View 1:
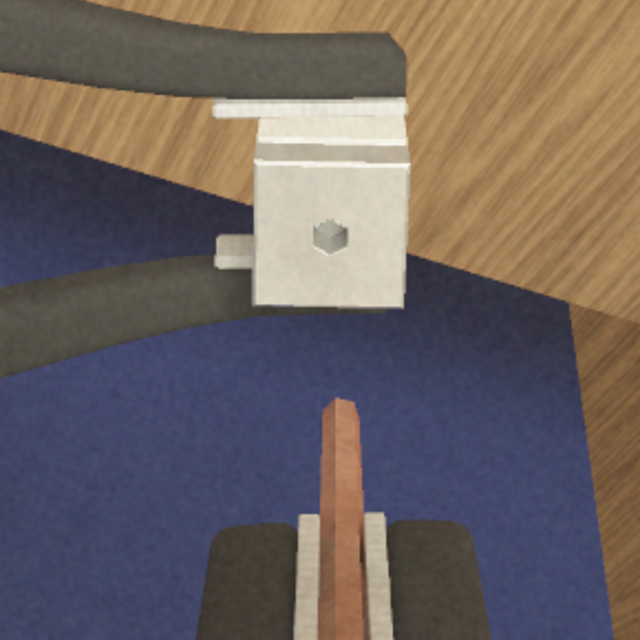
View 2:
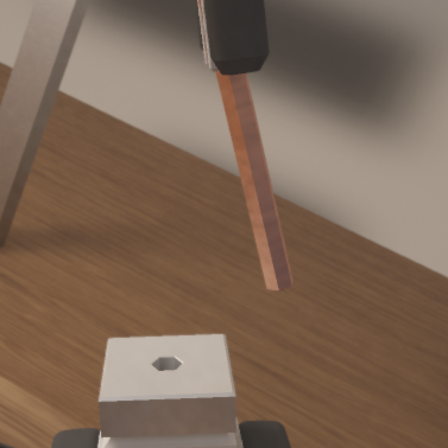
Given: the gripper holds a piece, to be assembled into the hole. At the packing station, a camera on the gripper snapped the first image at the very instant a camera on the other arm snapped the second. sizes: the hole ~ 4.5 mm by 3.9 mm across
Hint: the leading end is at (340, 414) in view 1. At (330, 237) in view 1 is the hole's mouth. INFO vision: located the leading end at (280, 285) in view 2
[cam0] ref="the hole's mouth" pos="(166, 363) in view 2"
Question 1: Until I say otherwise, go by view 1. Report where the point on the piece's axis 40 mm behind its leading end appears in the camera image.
(342, 585)
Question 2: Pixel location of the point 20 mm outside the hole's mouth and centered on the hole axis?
(329, 323)
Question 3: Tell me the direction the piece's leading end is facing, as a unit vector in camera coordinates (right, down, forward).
[-0.03, -0.12, 0.99]
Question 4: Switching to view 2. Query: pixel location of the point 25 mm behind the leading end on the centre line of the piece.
(241, 115)
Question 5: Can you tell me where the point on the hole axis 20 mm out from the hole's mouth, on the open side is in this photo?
(161, 230)
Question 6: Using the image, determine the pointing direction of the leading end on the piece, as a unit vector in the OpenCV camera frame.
[0.24, 0.92, 0.29]
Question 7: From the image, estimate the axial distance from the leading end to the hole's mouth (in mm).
11 mm
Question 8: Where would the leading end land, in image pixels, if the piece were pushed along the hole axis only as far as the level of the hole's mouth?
(279, 353)
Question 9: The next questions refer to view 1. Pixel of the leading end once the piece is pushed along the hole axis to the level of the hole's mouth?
(340, 364)
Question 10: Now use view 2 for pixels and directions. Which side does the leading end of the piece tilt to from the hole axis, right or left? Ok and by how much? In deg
right, 12°
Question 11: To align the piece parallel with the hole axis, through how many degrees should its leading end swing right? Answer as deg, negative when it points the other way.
-12
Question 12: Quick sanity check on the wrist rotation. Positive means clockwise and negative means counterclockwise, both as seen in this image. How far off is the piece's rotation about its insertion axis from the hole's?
-17°
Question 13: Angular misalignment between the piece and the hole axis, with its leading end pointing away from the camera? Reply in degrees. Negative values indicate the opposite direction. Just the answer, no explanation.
+1
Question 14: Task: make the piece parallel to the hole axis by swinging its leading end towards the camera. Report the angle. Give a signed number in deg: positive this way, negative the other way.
+1
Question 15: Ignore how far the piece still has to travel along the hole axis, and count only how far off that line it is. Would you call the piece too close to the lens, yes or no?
No
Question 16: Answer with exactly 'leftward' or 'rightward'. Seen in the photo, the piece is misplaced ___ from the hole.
rightward
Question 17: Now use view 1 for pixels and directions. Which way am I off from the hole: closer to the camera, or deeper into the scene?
Deeper into the scene.
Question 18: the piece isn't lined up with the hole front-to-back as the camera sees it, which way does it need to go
forward, toward the camera
